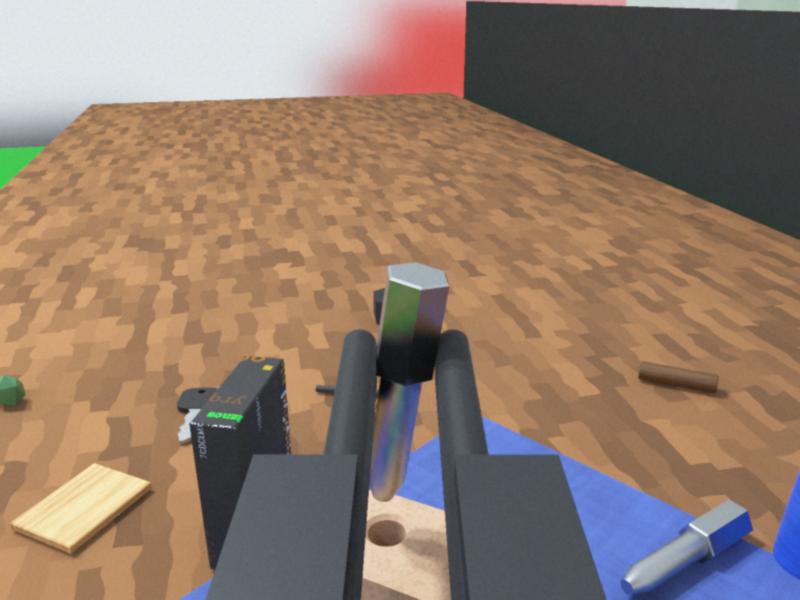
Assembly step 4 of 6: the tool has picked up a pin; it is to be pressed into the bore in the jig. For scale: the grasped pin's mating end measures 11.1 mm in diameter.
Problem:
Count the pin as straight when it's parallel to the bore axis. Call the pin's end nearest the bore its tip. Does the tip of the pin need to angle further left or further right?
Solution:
Further right
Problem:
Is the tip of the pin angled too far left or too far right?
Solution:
Too far left
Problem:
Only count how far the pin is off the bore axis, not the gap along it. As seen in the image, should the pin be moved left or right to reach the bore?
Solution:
Right
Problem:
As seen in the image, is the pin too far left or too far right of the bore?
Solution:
Too far left
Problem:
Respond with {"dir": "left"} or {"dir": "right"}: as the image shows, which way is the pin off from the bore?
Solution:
{"dir": "left"}
